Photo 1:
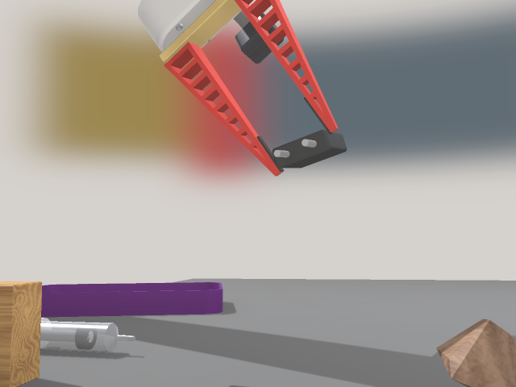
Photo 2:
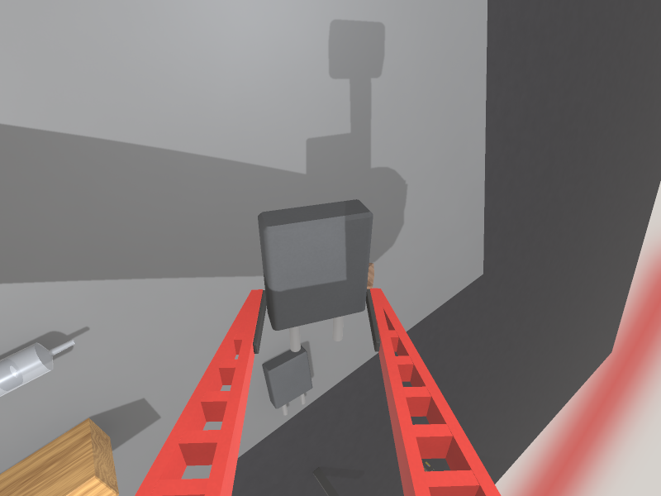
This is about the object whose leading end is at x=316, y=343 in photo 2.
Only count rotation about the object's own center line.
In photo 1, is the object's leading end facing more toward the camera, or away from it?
Toward
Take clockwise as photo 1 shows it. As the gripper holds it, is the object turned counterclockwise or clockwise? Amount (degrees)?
17 degrees clockwise
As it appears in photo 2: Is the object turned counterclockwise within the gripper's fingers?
Yes
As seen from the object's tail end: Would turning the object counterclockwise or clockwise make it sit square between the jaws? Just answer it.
Clockwise
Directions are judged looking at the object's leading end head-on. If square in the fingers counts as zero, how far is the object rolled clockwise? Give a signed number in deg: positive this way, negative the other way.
17
